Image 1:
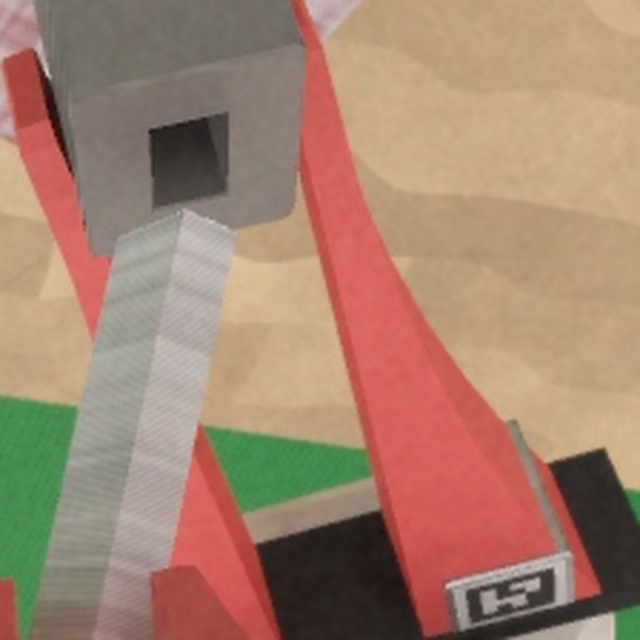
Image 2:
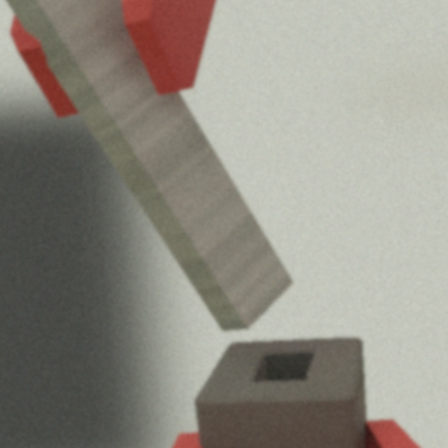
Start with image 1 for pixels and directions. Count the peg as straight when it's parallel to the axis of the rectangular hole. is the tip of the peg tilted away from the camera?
no
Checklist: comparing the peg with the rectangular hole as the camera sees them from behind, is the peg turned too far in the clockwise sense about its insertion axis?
Yes
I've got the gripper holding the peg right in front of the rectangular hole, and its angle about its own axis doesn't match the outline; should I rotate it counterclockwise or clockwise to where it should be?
Rotate it 37° counterclockwise.
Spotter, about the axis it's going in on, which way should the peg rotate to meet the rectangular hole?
Counterclockwise
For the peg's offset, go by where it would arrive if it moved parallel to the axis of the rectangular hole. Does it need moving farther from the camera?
Yes.
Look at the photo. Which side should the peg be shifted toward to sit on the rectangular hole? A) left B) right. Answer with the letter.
B
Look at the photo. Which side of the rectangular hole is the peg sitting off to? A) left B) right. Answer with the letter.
A
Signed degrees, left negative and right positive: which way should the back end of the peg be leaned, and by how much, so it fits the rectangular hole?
+25°
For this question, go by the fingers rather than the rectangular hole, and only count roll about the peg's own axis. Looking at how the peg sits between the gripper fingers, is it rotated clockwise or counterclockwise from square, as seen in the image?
Clockwise
